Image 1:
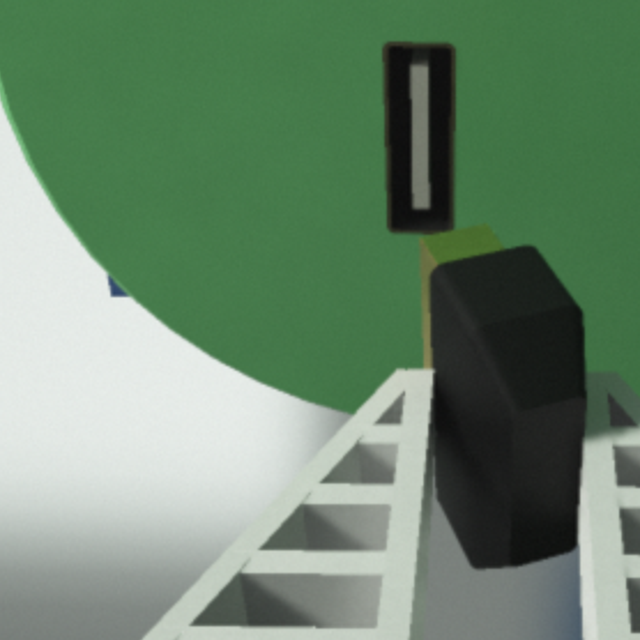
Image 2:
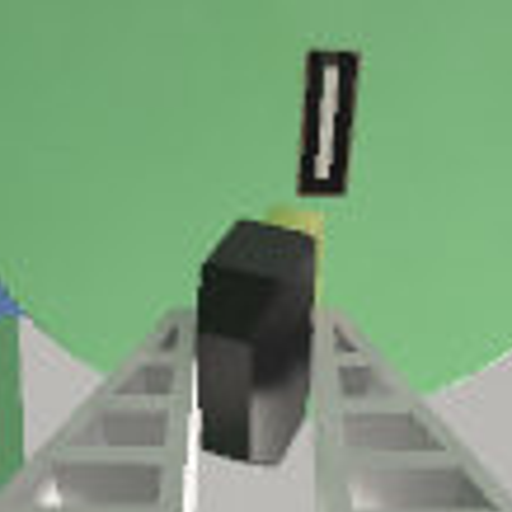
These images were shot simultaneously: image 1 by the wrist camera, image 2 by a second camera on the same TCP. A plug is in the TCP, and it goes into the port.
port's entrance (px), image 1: (419, 143)
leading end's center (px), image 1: (454, 333)
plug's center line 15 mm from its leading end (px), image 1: (505, 417)
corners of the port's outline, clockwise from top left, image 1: (387, 46), (451, 47), (449, 231), (391, 229)
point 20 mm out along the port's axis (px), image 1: (411, 223)
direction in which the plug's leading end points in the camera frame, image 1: [-0.34, -0.62, 0.70]
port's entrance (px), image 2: (327, 126)
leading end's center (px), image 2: (296, 287)
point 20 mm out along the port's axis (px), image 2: (332, 188)
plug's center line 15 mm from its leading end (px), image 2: (256, 349)
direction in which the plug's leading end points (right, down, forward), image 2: [0.40, -0.60, 0.69]
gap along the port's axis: 44.5 mm
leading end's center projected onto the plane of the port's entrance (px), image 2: (290, 134)
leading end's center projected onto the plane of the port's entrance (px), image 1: (466, 133)
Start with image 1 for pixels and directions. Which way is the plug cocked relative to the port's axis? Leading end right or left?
left
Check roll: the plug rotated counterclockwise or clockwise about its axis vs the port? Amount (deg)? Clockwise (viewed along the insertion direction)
1° counterclockwise
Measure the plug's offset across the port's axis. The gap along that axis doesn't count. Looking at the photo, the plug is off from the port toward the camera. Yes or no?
Yes
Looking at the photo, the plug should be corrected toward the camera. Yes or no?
No
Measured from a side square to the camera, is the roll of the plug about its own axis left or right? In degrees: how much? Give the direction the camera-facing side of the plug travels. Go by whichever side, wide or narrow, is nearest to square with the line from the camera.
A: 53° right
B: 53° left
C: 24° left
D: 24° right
D
